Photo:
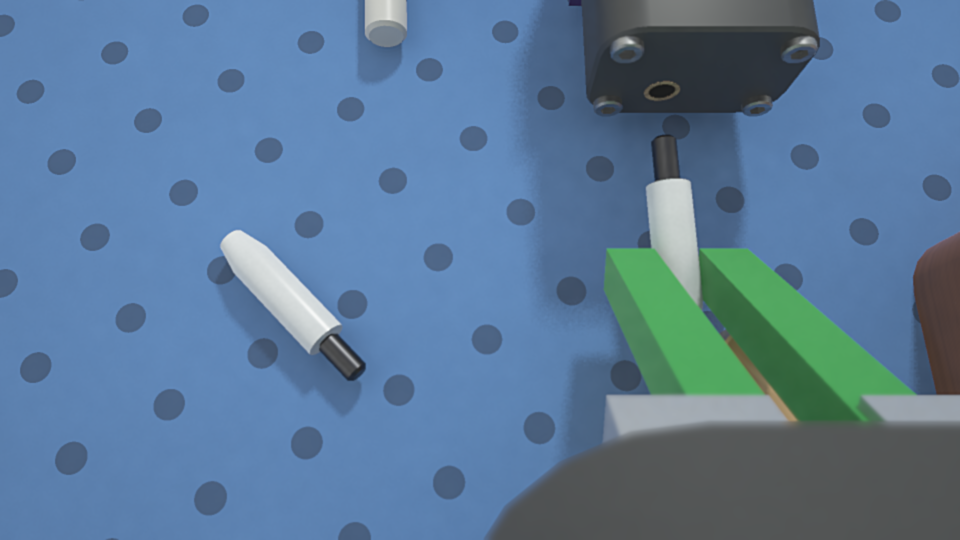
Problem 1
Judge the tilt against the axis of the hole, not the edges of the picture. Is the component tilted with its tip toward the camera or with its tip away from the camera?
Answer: It's tilted 7.3° with its tip toward the camera.
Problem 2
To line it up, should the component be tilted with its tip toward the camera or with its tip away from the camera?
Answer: Tilt it 7.3° with its tip away from the camera.
